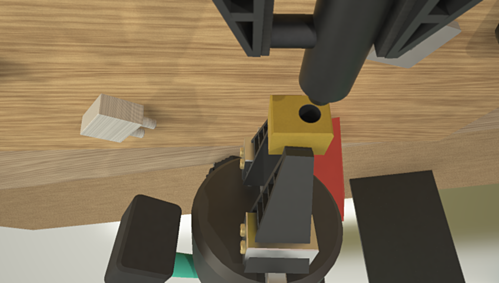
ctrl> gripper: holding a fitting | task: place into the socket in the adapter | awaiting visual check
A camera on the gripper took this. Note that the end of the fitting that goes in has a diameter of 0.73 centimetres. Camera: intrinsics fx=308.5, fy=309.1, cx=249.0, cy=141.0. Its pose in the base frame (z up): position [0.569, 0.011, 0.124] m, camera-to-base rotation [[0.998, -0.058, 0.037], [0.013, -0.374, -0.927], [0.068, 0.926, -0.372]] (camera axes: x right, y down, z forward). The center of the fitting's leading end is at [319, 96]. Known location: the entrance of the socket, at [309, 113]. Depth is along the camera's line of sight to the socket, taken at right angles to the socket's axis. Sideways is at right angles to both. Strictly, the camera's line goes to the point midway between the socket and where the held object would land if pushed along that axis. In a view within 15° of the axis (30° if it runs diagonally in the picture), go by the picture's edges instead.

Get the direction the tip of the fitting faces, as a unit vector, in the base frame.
[0.00, -1.00, 0.09]
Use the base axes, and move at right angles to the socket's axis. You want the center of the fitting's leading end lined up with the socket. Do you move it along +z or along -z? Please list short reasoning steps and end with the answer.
Move right ≈ -1.2 mm, along [0.91, 0.04, 0.42]
Move to the far side ≈ 2.8 mm, along [0.42, -0.08, -0.90]
z: -1.2 × 0.42 + 2.8 × -0.9 = -3.0 mm
Answer: -z
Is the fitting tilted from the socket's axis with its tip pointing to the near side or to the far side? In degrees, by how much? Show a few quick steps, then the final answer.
If it were straight, the fitting would be seen about 38° from end-on
It's seen about 38° from end-on
Its back end leans 38 - 38 = 0°
Answer: 0°
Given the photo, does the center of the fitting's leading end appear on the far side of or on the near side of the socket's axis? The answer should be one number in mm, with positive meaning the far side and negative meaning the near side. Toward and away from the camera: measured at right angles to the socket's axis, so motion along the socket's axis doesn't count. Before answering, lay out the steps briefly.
Tip at [319, 96], socket at [309, 113]
Gap along the axis ≈ 14.4 mm
Pushed straight in, it lands at [310, 120]
Its miss has a component of 6.7 px to the near side
Scale that way ≈ 2.39 px/mm
Offset = 6.7 / 2.39 = 2.8 mm
Answer: -2.8
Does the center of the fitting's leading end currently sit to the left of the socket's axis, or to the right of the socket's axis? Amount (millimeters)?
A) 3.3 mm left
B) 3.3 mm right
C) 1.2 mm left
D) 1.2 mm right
D
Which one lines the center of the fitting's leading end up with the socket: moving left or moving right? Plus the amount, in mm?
left, 1.2 mm
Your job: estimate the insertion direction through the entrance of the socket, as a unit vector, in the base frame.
[0.00, -1.00, 0.09]
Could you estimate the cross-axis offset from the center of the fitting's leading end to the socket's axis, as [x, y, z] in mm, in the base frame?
[0.1, -0.3, -3.0]
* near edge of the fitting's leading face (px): [316, 105]
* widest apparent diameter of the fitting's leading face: 24 px
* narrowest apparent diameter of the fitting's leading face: 19 px
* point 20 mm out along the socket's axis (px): [322, 77]
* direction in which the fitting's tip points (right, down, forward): [-0.01, 0.46, 0.89]
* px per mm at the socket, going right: 2.9
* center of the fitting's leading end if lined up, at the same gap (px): [318, 88]
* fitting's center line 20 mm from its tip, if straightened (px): [336, 49]
